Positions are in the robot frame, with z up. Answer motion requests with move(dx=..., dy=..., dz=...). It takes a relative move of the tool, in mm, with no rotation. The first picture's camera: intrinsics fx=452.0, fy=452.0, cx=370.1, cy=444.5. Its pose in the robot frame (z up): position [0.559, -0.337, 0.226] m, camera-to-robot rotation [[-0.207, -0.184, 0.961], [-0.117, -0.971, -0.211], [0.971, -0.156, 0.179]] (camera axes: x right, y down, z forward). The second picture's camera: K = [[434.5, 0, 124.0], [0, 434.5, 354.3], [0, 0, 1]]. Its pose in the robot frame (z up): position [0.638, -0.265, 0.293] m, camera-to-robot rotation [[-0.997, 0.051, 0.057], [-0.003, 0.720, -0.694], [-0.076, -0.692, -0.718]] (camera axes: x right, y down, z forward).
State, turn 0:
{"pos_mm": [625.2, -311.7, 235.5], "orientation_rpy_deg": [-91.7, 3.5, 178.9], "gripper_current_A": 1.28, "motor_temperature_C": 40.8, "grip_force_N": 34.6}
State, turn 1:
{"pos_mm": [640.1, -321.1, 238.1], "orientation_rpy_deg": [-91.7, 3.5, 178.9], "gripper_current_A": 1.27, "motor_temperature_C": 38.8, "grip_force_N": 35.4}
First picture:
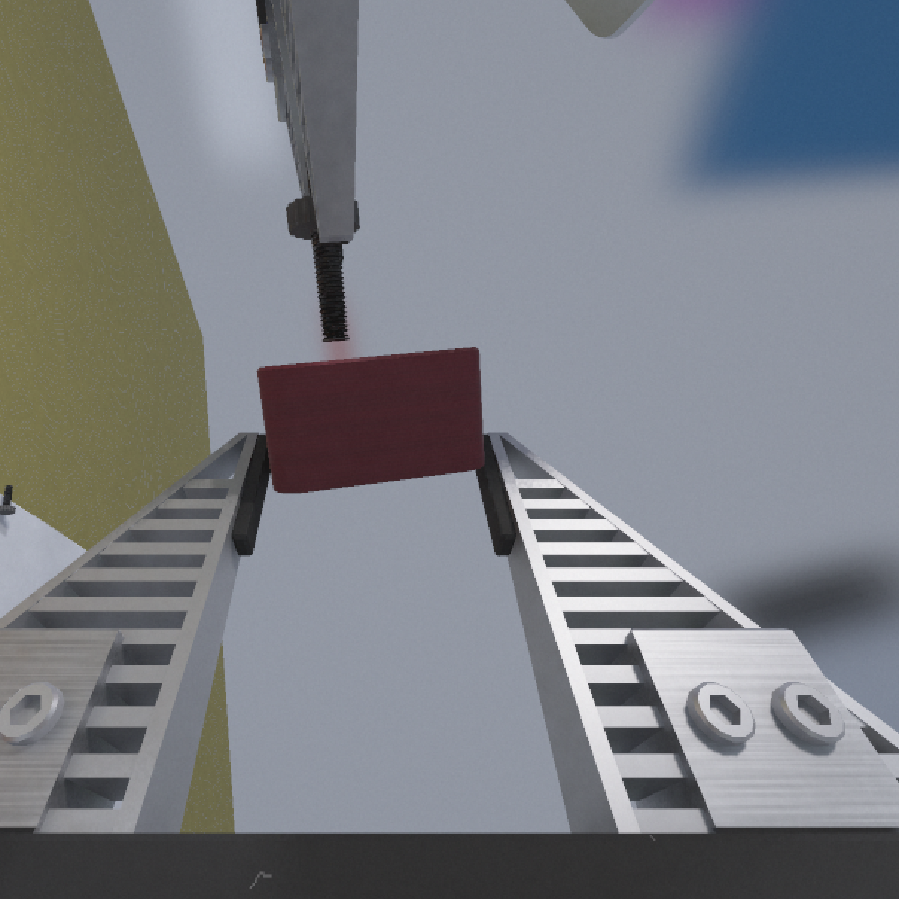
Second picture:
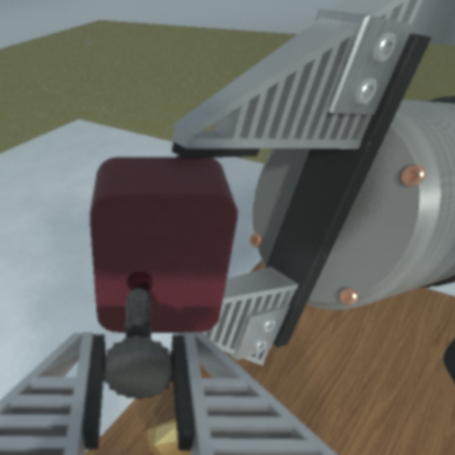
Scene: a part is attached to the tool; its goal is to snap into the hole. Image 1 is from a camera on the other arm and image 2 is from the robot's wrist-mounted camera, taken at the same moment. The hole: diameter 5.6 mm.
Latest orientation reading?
[-91.7, 3.5, 178.9]
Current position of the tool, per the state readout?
[640.1, -321.1, 238.1]
